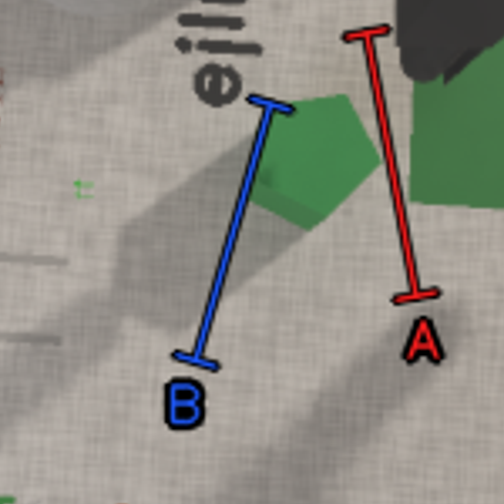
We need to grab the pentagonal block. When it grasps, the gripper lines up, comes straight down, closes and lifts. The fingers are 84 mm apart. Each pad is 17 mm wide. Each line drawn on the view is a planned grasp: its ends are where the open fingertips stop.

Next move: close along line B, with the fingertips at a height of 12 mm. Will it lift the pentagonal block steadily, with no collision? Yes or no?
No
